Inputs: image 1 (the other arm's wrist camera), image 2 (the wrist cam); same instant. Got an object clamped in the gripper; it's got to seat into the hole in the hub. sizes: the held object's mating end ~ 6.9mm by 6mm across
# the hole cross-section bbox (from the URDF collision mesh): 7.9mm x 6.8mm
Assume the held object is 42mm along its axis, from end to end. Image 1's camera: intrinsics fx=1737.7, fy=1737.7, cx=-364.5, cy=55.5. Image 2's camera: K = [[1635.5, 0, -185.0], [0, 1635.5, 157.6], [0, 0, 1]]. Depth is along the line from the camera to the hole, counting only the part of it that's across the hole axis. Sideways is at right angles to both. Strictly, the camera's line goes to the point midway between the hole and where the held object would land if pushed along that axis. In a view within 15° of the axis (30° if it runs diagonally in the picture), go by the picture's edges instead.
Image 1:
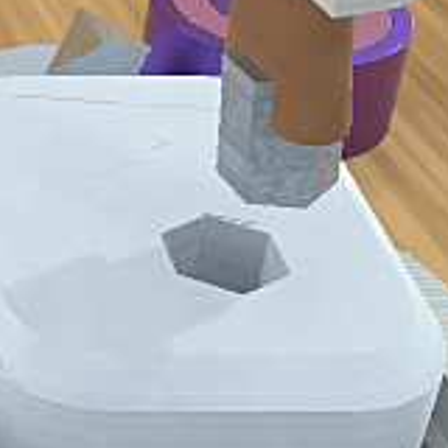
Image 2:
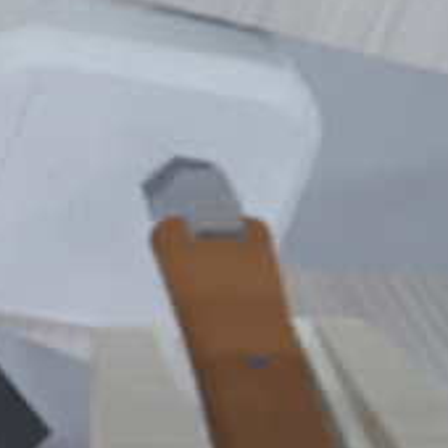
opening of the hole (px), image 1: (224, 253)
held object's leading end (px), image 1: (276, 179)
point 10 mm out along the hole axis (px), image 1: (255, 116)
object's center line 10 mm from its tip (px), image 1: (289, 33)
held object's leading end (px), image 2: (197, 196)
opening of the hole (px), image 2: (184, 192)
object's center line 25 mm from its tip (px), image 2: (260, 407)
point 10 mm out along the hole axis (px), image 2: (212, 255)
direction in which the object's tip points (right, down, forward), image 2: [0.01, -0.58, 0.81]
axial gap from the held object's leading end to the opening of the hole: 4.9 mm
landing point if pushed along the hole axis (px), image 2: (183, 166)
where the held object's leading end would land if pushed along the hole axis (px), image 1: (260, 244)
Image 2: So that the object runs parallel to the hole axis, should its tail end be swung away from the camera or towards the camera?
towards
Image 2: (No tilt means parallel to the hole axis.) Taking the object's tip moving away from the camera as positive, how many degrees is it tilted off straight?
-4°
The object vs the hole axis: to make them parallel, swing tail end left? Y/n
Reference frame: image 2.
no
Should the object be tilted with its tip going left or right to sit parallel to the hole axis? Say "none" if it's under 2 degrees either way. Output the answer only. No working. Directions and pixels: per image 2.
left
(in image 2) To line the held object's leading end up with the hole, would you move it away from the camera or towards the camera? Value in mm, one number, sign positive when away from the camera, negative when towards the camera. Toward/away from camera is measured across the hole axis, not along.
2.5
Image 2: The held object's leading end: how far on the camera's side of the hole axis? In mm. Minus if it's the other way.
2.5
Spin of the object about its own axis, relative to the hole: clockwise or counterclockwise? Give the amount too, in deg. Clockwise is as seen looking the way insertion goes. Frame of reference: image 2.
counterclockwise, 12 degrees
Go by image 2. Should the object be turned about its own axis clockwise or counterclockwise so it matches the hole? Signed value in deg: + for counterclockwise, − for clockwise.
-12
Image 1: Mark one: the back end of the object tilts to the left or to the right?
left
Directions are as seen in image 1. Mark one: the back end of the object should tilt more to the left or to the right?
right
